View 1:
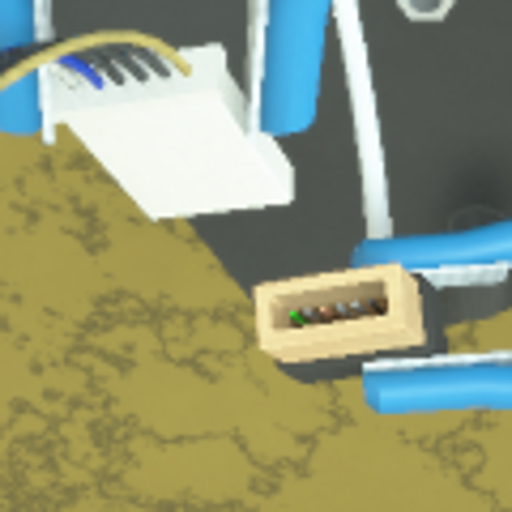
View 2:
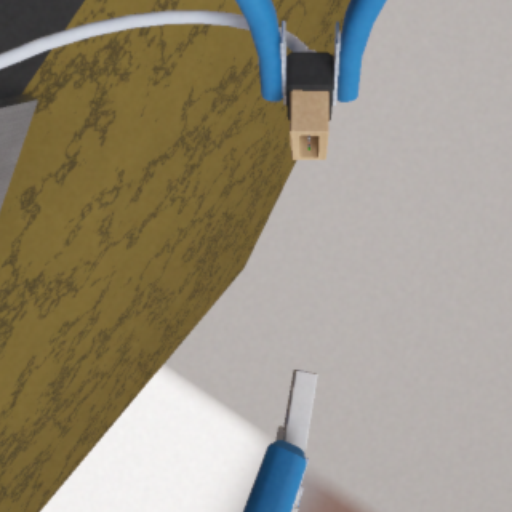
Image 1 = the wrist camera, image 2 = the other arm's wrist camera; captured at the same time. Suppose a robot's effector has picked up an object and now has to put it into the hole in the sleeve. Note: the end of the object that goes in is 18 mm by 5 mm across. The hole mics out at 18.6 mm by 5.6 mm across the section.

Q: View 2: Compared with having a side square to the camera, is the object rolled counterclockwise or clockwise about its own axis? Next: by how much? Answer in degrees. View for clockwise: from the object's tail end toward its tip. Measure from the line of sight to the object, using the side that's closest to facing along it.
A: clockwise, 3 degrees
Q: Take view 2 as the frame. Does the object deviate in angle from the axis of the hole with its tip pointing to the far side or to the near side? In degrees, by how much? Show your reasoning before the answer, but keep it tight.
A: If it were straight, the object would be seen about 90° from end-on
It's seen about 90° from end-on
Its tail end leans 90 - 90 = 0°
Answer: 0 degrees
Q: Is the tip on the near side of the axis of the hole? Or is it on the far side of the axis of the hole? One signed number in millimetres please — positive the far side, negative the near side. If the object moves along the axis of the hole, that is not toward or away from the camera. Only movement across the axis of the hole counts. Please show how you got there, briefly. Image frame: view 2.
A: View 2: tip at (305, 371), hole at (309, 147)
View 1: tip at (220, 193), hole at (327, 305)
Let g be the gap along the axis, d the offset away from view 2's camera, and s the offset to the right in view 2
s ≈ -0.4 mm
In view 2 it looks 53.3 mm out along the axis: 0.94 g + 0.34 d = 53.3
In view 1 it looks -2.8 mm across the axis (down is positive): 0.7 d + 0.72 s = -2.8
Solving: g = 58.0 mm, d = -3.6 mm
Answer: -3.6
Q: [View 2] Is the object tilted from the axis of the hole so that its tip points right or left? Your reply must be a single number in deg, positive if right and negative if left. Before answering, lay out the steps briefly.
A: Tip at (305, 371)
10 mm back along its center line: (297, 417)
If it were straight, that would be at (304, 418)
The difference has a component of 7.1 px left
At about 4.32 px/mm, that's 7.1 / 4.32 = 1.6 mm
Its tail end leans asin(1.6 / 10) = 9° that way, so its tip points right
Answer: 9
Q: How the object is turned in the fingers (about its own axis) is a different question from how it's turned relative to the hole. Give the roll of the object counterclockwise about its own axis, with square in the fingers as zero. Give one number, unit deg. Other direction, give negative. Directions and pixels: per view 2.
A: -4
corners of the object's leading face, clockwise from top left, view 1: (152, 183), (293, 166), (292, 203), (150, 220)
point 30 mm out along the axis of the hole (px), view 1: (265, 257)
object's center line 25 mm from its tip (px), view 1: (142, 92)
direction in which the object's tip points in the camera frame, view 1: [0.36, 0.47, 0.81]
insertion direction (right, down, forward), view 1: [0.36, 0.32, 0.88]
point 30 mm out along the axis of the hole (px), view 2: (307, 254)
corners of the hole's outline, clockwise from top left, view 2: (298, 135), (319, 135), (318, 158), (299, 157)
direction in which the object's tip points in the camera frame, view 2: [0.18, -0.90, 0.40]
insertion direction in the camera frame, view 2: [0.01, -0.92, 0.40]
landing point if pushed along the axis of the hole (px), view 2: (307, 142)
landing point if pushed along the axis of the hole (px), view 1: (350, 299)
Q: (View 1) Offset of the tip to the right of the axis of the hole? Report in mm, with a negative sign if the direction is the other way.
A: 3.6
